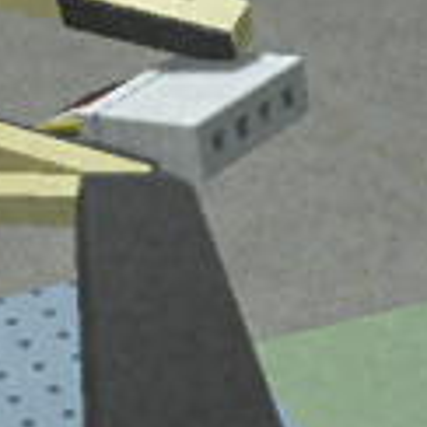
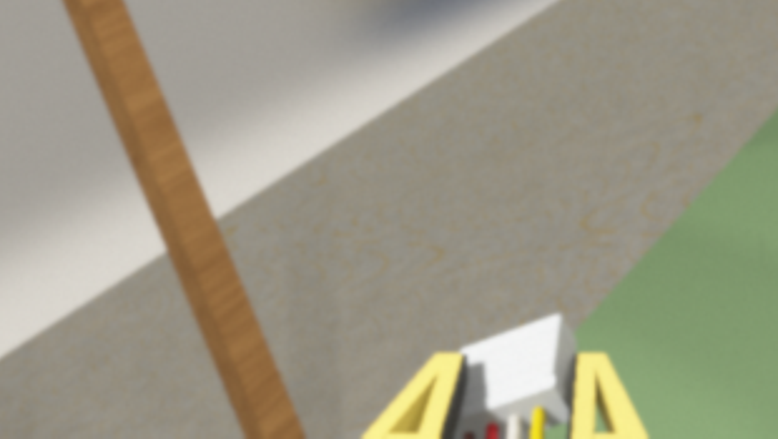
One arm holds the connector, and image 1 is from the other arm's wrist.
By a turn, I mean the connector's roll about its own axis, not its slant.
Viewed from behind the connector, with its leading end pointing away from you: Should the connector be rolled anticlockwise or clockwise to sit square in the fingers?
Clockwise
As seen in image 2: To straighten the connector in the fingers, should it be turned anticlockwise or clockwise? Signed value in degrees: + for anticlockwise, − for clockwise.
-26
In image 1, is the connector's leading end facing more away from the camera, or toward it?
Toward
